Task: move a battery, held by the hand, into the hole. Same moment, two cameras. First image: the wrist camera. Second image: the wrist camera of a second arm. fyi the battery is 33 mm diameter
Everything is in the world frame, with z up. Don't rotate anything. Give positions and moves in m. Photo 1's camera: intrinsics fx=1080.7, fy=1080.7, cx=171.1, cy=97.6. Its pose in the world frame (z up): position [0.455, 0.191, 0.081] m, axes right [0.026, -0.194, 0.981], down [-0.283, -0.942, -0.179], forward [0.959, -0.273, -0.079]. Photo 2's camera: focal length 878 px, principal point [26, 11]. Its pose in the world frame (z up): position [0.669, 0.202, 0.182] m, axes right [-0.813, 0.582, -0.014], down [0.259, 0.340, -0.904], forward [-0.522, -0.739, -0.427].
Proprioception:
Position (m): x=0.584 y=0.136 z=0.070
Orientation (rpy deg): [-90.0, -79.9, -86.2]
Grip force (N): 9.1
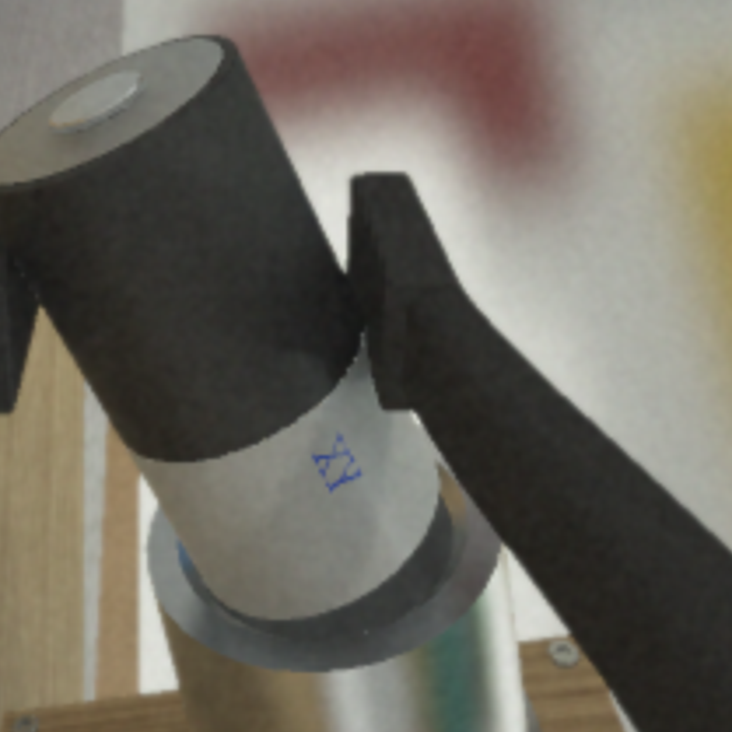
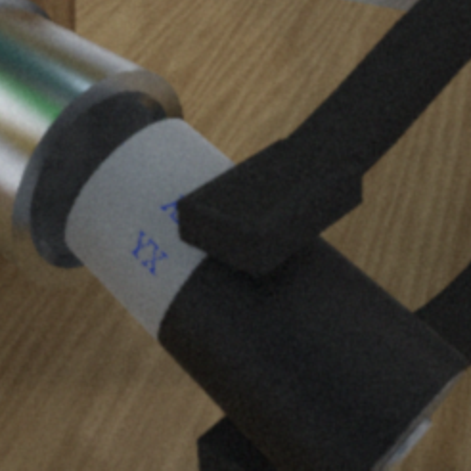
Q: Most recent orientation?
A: [-90.0, -79.9, -86.2]
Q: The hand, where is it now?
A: x=0.584 y=0.136 z=0.070
